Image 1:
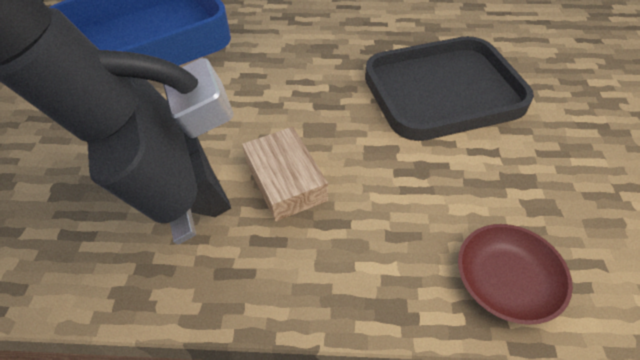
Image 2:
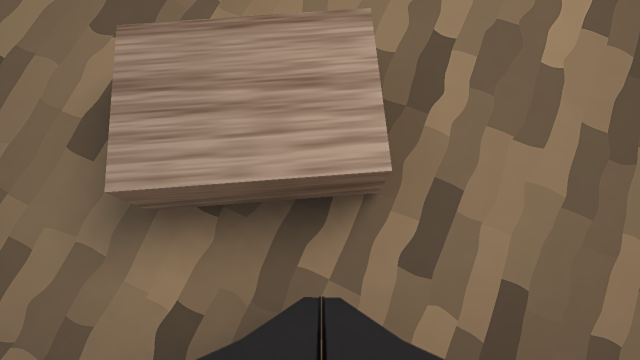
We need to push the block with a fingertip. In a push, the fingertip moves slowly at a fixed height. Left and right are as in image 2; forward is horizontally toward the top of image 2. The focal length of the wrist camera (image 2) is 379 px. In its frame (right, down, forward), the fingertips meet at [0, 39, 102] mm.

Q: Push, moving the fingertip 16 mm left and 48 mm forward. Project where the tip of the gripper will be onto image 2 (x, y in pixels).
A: [267, 155]

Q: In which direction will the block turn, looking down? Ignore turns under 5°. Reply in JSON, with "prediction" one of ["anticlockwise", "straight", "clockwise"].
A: {"prediction": "straight"}

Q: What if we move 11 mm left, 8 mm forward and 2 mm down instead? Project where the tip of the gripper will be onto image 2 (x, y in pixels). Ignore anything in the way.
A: [283, 292]
